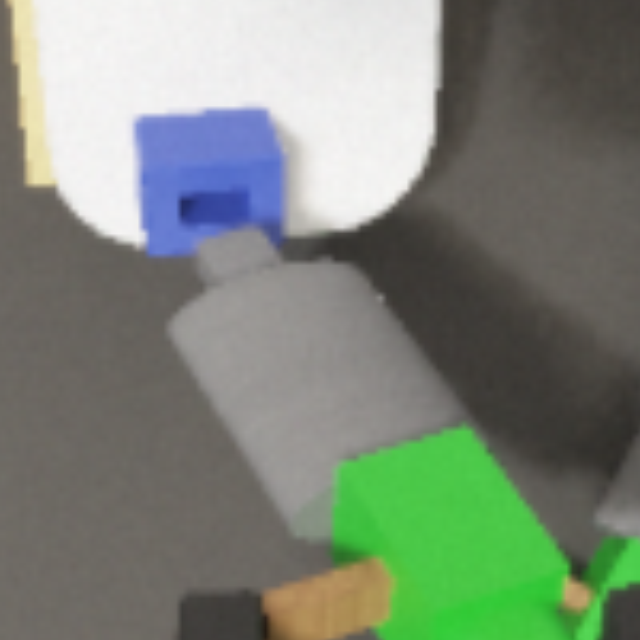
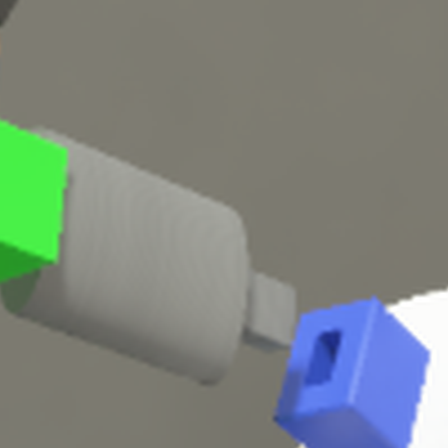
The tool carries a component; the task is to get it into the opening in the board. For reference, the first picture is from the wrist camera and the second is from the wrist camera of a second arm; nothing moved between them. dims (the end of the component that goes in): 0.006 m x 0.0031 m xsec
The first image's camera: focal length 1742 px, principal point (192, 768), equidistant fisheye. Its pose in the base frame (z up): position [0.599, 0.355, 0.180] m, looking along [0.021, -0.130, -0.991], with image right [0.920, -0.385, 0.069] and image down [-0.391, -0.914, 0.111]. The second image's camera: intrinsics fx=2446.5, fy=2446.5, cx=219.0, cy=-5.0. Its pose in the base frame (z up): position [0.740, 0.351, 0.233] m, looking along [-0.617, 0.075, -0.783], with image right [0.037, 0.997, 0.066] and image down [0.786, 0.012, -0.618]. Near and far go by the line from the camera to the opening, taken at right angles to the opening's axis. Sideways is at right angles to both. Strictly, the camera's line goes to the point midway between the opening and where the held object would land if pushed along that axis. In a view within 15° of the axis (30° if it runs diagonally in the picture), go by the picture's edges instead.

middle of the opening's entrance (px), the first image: (215, 207)
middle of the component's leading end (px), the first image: (225, 245)
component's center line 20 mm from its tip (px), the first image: (329, 392)
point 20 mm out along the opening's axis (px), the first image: (250, 337)
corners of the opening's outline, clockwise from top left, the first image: (179, 195), (250, 188), (251, 220), (181, 227)
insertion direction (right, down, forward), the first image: [-0.13, -0.75, 0.64]
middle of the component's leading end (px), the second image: (284, 321)
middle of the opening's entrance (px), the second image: (323, 357)
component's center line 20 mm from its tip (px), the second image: (126, 258)
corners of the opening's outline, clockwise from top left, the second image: (317, 333), (344, 327), (330, 382), (302, 388)
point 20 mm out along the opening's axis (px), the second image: (194, 240)
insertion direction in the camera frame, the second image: [0.61, 0.61, 0.50]
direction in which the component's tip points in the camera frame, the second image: [0.73, 0.36, 0.59]
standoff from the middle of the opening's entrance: 6.3 mm
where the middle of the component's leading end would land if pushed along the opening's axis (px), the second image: (323, 357)
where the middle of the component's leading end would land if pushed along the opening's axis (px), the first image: (215, 207)

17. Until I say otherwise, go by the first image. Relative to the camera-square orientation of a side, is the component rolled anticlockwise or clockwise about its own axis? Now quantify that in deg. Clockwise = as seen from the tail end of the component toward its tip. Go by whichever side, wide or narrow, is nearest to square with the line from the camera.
27 degrees clockwise

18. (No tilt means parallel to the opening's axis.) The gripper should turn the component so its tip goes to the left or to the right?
So the tip goes to the right.

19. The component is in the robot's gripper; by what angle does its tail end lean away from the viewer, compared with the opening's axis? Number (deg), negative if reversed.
9

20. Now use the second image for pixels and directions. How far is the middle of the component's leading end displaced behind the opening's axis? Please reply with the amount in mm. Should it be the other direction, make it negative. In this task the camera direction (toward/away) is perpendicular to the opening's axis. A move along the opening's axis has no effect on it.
0.0

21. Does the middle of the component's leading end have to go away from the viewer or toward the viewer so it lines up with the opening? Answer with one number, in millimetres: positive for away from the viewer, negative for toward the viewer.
0.0
